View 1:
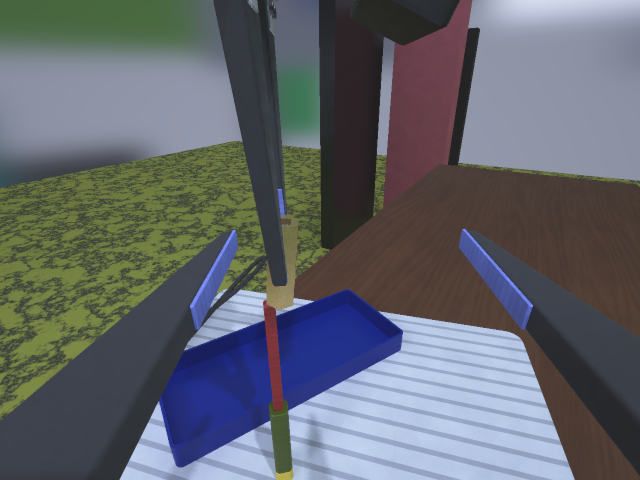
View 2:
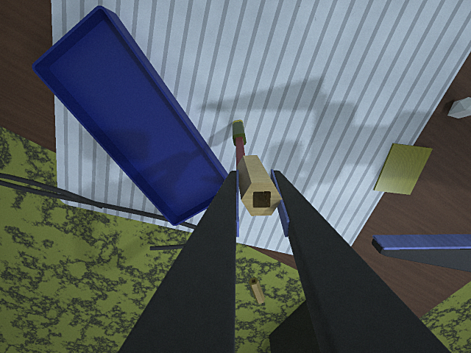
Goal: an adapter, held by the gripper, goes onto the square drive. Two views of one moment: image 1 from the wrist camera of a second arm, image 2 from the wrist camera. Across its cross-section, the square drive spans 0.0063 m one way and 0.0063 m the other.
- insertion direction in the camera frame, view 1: [0.01, 0.91, 0.42]
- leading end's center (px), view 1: [280, 300]
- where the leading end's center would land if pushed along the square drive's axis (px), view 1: [280, 306]
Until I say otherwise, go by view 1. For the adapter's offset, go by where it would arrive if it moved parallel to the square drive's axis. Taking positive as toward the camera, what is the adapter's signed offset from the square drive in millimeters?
+5.1 mm
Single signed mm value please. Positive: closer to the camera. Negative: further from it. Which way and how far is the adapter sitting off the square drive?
5.1
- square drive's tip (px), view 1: [268, 301]
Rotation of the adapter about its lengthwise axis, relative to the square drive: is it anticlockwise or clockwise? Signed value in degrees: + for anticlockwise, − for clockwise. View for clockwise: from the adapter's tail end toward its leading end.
-10
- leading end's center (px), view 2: [250, 166]
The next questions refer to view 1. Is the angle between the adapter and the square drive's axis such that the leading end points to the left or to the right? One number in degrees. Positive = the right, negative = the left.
-5
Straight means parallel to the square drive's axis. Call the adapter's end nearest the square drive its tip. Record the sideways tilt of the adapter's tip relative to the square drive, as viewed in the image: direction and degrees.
Left, 5°
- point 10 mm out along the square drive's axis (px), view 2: [243, 182]
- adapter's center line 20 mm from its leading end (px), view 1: [281, 268]
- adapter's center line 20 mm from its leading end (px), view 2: [254, 178]
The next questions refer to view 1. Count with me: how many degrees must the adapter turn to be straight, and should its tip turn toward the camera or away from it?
3 degrees, toward the camera.
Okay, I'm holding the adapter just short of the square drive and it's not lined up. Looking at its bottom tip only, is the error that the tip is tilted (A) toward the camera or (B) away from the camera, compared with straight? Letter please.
B
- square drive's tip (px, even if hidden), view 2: [242, 175]
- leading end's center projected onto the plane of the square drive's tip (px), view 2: [249, 164]
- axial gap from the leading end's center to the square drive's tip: 3.5 mm
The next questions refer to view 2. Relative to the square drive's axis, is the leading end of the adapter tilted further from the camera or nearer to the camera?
further
